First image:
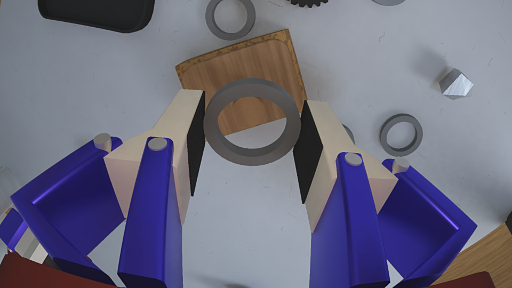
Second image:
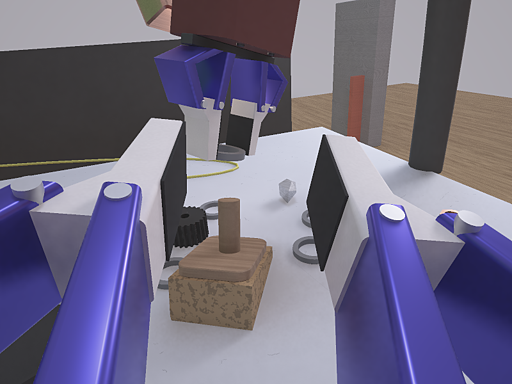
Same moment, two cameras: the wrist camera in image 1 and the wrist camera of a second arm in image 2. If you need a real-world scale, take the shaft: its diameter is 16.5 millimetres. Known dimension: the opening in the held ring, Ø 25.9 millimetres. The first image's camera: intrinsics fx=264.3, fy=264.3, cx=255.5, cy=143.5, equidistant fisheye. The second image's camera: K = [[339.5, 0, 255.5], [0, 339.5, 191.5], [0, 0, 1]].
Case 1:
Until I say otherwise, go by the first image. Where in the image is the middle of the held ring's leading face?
(252,121)
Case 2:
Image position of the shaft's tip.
(248,111)
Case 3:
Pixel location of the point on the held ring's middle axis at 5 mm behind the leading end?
(252,128)
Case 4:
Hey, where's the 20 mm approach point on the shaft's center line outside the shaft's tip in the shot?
(248,126)
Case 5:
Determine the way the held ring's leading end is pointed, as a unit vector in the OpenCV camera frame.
[-0.01, -0.59, 0.80]
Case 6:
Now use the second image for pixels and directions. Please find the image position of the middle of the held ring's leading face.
(221,155)
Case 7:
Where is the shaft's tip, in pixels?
(228,199)
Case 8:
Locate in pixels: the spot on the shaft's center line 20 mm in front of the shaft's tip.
(228,173)
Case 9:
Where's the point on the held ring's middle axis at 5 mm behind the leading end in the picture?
(221,148)
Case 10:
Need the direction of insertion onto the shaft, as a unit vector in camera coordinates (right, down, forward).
[0.00, 0.98, 0.18]
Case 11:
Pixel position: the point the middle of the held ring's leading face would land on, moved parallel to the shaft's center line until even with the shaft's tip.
(222,198)
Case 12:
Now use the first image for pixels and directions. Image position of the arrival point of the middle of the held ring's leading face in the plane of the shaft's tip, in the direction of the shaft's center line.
(250,98)
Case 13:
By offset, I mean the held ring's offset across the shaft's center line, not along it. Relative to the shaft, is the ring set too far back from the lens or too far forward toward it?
Too far forward toward the lens, 7 mm.
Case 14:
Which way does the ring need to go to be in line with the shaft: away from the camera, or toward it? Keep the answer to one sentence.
It needs to go away from the camera.
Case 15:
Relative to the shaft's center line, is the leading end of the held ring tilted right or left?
Right
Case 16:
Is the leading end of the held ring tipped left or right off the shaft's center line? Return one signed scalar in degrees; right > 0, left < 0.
2
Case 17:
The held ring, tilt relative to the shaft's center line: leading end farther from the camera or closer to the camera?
Closer
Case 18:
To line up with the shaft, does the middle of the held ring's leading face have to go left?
Yes
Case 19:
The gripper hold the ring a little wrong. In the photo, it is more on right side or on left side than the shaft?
Right side
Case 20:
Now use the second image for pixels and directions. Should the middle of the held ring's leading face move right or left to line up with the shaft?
Right
